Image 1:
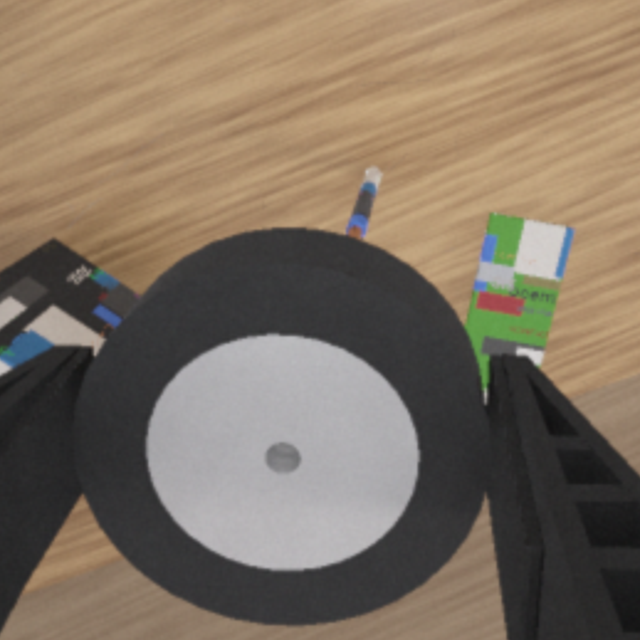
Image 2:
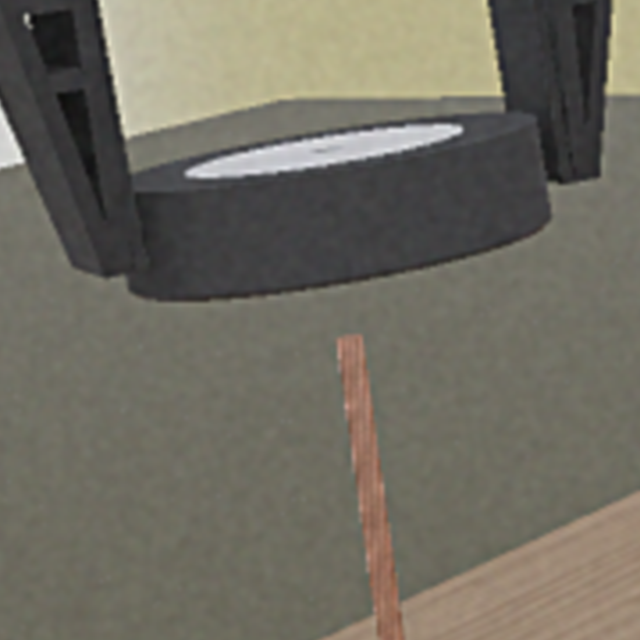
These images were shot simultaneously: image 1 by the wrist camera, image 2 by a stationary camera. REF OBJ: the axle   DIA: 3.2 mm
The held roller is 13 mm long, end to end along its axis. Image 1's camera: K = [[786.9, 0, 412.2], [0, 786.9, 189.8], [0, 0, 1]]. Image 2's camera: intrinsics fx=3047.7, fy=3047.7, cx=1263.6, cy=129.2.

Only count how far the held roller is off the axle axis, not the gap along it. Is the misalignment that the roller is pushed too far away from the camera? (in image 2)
Yes
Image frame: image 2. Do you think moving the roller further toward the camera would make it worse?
No
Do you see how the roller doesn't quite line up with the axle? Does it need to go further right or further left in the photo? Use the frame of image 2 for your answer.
It needs to go further left.
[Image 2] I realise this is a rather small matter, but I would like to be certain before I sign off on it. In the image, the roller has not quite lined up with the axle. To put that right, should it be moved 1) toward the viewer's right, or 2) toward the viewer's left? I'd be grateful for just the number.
2
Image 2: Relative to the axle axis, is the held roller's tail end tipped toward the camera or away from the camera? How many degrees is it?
Away, 2 degrees
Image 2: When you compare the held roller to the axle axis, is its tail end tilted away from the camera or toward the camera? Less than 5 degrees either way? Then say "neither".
neither
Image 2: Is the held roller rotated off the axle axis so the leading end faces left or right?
Right
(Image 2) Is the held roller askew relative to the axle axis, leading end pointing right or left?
Right
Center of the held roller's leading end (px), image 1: (298, 399)
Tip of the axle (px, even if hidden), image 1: (317, 355)
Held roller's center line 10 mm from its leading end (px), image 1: (287, 442)
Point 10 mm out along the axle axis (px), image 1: (308, 387)
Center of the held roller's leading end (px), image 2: (344, 255)
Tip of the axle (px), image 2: (349, 337)
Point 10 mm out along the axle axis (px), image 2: (337, 257)
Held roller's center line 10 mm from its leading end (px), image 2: (330, 176)
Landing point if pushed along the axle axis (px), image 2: (355, 332)
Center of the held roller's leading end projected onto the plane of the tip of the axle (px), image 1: (308, 367)
